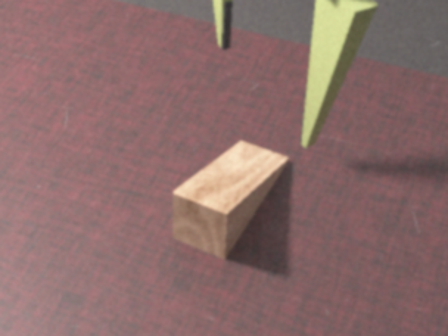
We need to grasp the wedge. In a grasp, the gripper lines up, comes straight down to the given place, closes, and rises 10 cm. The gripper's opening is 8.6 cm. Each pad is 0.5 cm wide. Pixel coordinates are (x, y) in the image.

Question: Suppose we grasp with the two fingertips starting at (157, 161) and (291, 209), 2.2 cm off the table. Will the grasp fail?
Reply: No.
